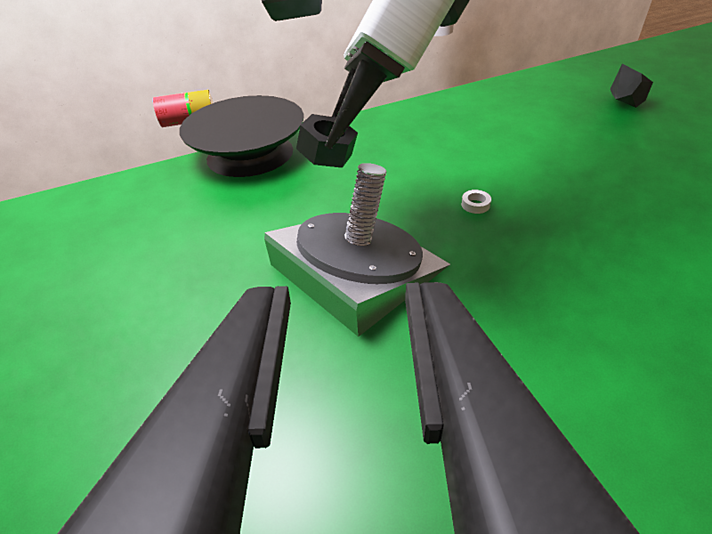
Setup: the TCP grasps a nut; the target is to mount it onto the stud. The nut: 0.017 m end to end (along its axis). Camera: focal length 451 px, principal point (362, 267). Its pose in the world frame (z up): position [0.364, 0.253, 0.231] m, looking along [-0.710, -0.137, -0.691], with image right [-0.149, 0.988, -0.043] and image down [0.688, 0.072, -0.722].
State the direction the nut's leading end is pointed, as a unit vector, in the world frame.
[0.03, -0.30, -0.95]

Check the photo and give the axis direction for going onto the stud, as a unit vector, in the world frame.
[0.25, -0.19, -0.95]

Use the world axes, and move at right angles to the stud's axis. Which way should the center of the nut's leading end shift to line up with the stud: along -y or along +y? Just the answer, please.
+y

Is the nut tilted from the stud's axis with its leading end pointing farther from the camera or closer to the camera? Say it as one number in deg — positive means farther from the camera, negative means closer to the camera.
13

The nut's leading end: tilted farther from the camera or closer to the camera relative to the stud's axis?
Farther

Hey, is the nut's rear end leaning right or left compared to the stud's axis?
Right

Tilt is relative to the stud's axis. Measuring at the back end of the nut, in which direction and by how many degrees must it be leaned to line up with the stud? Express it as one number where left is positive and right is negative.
+5°
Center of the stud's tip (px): (372, 168)
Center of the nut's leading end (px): (324, 152)
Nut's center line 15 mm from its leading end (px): (329, 131)
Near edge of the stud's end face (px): (372, 172)
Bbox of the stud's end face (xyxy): [359, 163, 385, 173]
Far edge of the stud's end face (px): (372, 163)
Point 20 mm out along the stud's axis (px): (378, 138)
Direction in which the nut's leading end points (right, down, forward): [-0.26, 0.69, 0.68]
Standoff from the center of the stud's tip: 5 mm
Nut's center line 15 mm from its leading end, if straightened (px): (327, 129)
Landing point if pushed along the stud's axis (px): (323, 160)
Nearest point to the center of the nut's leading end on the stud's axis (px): (374, 160)
